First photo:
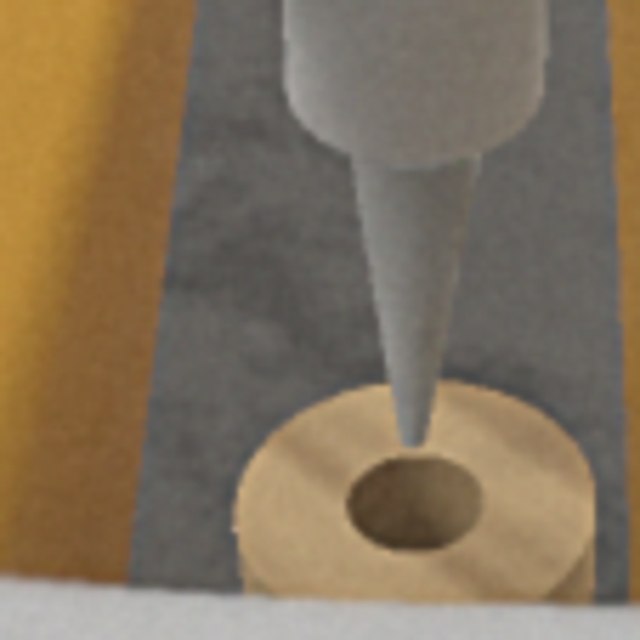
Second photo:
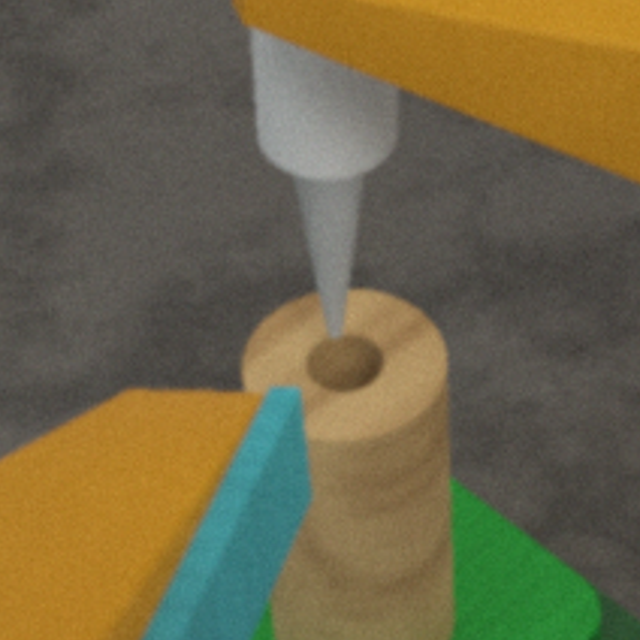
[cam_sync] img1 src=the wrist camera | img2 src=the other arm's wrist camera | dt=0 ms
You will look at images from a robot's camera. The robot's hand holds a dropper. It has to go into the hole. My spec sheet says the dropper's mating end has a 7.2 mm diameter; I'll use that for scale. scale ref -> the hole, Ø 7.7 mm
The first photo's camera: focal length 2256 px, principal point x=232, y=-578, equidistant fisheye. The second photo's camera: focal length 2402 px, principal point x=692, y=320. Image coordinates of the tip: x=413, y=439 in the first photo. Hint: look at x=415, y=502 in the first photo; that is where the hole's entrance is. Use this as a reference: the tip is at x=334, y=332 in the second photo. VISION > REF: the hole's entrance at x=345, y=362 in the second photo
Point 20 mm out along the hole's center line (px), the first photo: x=403, y=240
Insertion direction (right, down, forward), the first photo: [0.08, 0.94, 0.34]
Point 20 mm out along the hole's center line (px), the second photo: x=334, y=219
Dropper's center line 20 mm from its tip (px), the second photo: x=329, y=179
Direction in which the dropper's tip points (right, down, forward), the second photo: [-0.08, 0.70, 0.71]
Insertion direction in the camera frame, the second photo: [-0.06, 0.68, 0.74]
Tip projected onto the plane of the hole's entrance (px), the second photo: x=337, y=362
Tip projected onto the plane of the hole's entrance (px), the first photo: x=415, y=493
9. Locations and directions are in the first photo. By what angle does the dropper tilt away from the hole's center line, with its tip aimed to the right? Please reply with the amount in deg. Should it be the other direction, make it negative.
-2
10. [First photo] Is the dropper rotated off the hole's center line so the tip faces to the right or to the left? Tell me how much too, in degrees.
2 degrees left
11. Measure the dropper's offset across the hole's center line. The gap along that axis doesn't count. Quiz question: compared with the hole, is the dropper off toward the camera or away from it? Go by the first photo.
Away from it
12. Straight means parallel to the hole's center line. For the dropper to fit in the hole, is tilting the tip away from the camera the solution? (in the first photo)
No
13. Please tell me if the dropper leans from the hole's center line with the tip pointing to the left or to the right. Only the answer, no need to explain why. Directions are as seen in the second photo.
Left
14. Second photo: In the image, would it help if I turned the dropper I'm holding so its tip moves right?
Yes
